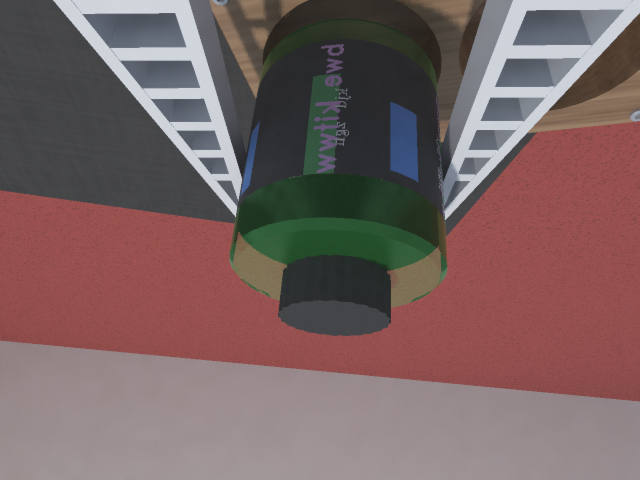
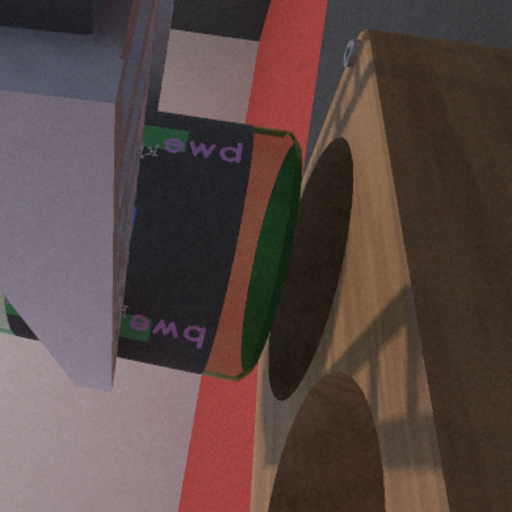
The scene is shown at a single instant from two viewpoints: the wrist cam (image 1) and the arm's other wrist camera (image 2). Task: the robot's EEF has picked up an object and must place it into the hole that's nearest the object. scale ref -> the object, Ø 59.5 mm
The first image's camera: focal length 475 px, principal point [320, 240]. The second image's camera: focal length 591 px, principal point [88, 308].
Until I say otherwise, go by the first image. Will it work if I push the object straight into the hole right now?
Yes. It's lined up and straight, so guide it straight in.
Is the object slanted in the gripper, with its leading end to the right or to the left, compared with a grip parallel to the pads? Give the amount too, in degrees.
Right, 3.2 degrees
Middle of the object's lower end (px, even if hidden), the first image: [347, 90]
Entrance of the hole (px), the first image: [350, 73]
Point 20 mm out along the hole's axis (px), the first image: [348, 116]
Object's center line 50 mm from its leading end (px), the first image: [340, 216]
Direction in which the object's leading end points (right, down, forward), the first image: [0.07, -0.89, 0.46]
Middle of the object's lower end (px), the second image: [267, 261]
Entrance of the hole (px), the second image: [303, 271]
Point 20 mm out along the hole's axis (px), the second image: [219, 255]
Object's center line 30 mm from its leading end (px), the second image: [144, 238]
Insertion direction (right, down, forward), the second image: [0.97, 0.20, -0.12]
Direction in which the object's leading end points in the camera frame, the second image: [0.97, 0.19, -0.13]
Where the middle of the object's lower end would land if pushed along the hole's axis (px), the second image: [304, 267]
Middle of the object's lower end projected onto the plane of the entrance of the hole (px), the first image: [348, 72]
